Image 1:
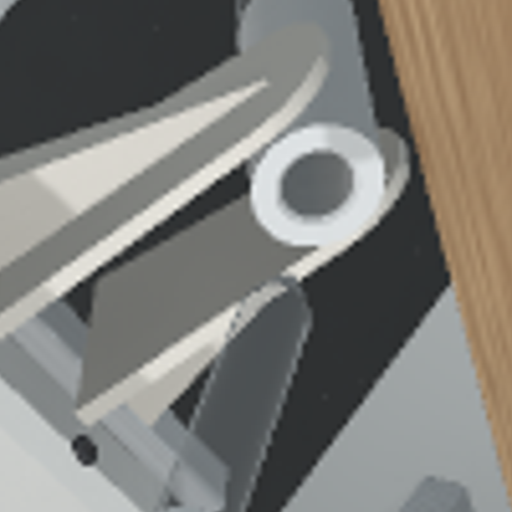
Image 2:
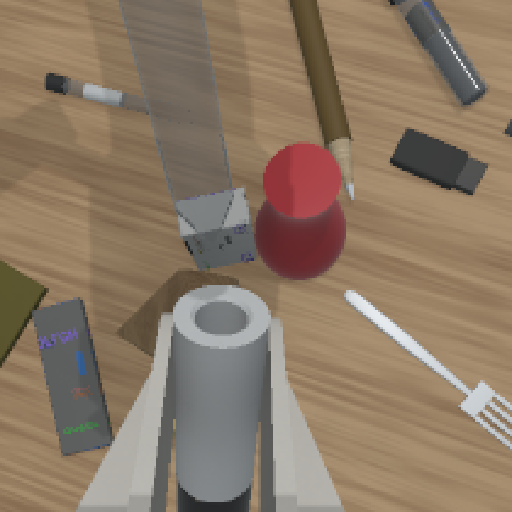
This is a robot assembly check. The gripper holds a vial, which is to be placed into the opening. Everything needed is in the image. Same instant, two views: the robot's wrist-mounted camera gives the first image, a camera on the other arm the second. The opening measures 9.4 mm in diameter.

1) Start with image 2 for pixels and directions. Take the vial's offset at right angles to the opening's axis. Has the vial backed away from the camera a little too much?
No
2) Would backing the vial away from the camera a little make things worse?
No
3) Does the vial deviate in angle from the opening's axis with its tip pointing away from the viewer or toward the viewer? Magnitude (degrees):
Away, 12°
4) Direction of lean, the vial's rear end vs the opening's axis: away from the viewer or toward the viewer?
Toward
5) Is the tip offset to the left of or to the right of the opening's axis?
Left
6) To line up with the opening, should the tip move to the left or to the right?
Right
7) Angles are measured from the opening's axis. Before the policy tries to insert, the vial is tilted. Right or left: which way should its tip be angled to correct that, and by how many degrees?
Left, 10 degrees
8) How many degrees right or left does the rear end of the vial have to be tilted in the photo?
10° right.
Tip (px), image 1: (287, 280)
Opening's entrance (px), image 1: (317, 187)
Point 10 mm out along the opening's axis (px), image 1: (323, 229)
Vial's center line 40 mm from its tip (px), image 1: (208, 486)
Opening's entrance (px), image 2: (221, 314)
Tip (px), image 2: (211, 237)
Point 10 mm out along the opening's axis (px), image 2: (223, 268)
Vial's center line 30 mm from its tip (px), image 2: (172, 54)
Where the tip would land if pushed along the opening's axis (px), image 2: (209, 331)
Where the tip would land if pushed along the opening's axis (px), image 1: (279, 198)
